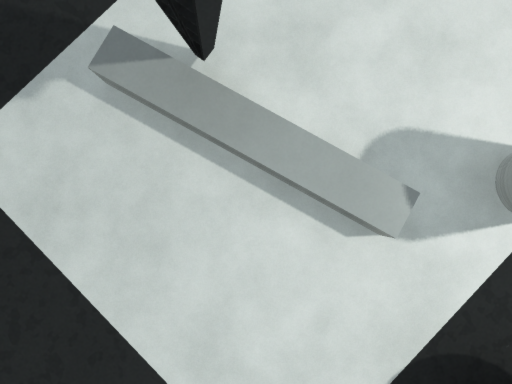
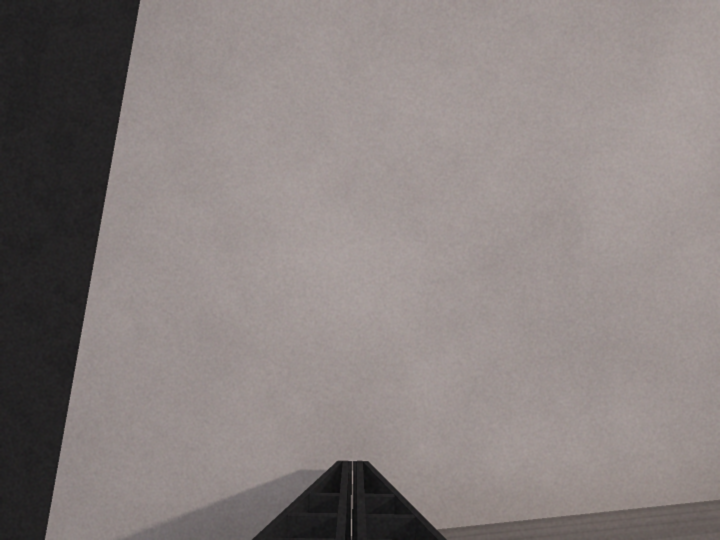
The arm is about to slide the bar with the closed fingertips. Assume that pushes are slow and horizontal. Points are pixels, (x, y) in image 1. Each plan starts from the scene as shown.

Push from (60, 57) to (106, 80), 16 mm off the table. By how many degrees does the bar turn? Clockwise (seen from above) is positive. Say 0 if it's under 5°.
0

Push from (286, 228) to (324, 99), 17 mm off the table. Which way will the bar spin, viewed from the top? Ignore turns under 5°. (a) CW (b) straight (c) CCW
c

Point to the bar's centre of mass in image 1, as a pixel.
(251, 134)

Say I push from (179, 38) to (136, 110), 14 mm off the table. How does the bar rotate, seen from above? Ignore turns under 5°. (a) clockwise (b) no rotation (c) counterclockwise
c

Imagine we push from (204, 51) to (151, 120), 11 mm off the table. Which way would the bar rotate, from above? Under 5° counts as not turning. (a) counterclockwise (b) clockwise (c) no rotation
a
